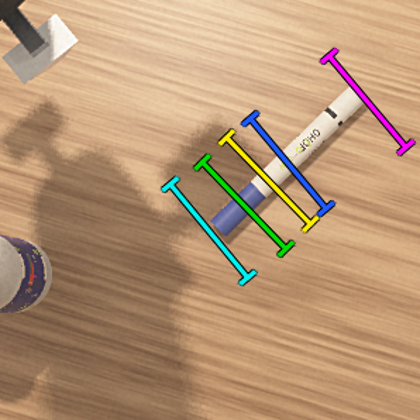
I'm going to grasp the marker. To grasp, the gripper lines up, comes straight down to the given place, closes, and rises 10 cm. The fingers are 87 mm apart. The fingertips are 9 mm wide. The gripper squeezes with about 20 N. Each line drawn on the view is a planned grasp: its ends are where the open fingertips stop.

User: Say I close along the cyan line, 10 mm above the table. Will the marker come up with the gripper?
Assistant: No.
